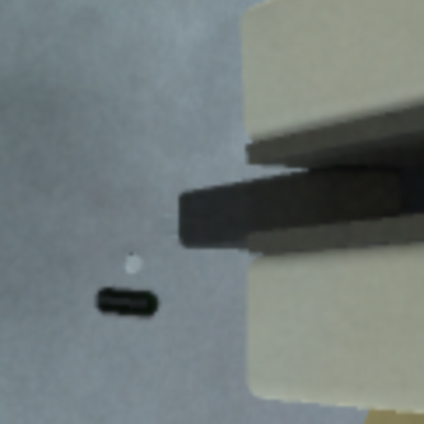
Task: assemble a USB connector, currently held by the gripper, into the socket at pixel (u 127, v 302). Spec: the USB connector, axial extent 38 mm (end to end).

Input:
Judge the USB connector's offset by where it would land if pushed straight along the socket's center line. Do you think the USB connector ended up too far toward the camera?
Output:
No
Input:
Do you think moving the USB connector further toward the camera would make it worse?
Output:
No
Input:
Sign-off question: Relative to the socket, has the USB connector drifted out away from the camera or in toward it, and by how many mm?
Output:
Out away from the camera, 1.0 mm
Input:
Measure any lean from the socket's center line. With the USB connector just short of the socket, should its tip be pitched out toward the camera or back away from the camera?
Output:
Out toward the camera
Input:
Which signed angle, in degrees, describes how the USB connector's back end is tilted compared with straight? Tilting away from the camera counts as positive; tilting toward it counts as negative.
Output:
-9°
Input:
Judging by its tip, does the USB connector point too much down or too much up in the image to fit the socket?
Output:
down
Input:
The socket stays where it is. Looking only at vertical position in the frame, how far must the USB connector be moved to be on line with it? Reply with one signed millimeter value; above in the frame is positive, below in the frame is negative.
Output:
-8.8 mm
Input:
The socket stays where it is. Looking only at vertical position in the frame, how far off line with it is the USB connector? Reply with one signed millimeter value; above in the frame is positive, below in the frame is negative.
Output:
+8.8 mm
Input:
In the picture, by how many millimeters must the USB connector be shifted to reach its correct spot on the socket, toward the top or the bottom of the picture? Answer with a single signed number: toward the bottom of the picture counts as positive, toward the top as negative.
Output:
+8.8 mm
